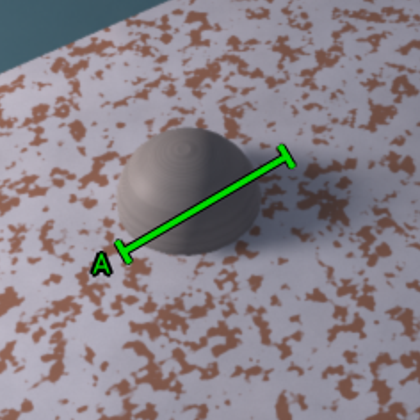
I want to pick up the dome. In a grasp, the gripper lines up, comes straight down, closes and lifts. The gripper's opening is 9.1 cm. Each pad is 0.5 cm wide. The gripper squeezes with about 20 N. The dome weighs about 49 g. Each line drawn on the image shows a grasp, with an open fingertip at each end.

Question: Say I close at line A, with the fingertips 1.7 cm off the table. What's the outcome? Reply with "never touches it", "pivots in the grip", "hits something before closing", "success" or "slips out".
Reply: slips out
